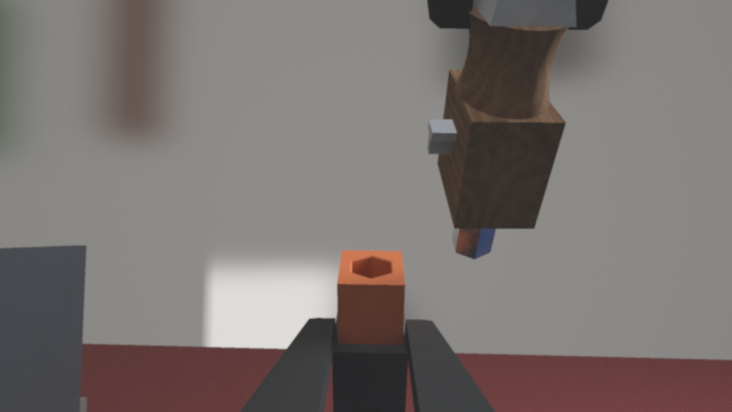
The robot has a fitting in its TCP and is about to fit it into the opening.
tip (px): (470, 246)
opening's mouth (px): (371, 266)
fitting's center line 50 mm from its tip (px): (508, 58)
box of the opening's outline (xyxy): [351, 256, 391, 277]
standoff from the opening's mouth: 6.6 mm
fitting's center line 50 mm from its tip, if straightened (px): (490, 46)
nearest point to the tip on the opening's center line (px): (371, 244)
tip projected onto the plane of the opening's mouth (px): (468, 268)

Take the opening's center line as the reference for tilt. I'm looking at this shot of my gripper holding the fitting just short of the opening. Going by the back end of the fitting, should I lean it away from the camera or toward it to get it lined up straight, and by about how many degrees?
Away from the camera, 15°

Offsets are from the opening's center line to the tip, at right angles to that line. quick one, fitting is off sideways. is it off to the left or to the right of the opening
to the right

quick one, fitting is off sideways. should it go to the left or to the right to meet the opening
to the left

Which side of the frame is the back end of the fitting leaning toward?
Right

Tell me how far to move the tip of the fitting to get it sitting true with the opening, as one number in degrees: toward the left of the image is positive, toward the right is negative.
-2°
